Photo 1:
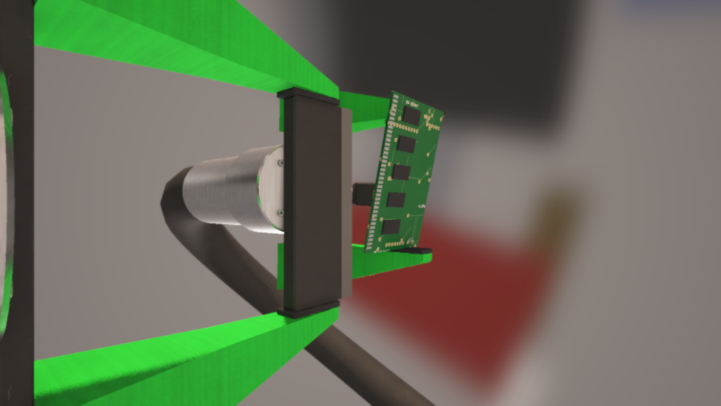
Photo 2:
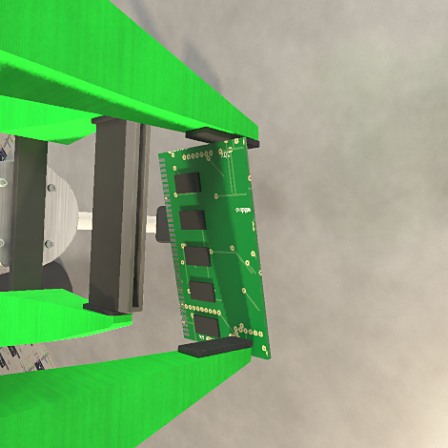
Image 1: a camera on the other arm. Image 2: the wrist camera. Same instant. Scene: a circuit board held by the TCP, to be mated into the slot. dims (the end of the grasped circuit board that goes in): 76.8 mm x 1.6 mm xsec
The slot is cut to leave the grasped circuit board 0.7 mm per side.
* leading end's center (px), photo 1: (377, 174)
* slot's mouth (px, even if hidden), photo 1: (346, 202)
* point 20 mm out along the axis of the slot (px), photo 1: (374, 202)
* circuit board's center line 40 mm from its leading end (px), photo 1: (421, 179)
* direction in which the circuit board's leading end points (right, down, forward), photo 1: [-0.63, -0.02, -0.77]
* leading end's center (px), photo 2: (172, 248)
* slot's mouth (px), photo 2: (139, 214)
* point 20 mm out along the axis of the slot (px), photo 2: (169, 214)
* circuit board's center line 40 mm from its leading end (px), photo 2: (240, 251)
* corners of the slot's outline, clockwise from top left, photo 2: (140, 121), (146, 122), (138, 306), (132, 306)
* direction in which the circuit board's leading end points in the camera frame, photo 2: [-0.74, -0.02, 0.67]
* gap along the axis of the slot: 13.8 mm
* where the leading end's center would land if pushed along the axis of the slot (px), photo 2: (152, 246)
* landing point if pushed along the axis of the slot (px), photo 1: (358, 172)
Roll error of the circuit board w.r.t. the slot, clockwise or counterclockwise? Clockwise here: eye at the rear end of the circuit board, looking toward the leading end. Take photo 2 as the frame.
counterclockwise
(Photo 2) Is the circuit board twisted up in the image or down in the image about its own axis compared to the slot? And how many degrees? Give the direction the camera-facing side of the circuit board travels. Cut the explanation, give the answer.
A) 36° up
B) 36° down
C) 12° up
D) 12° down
D
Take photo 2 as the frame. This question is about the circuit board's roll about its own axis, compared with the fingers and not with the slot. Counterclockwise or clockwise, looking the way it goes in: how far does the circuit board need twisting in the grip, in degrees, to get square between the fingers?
clockwise, 12 degrees
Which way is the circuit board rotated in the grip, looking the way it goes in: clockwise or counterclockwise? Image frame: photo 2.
counterclockwise
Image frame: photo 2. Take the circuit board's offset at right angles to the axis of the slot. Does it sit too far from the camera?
Yes.
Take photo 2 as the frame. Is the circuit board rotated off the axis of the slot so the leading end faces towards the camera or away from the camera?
away
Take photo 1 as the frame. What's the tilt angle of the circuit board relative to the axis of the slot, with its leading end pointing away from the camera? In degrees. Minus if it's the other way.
-2
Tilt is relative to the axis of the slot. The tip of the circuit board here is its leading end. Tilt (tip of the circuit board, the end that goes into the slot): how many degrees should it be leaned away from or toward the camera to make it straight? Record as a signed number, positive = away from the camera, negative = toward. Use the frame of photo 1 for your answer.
2°
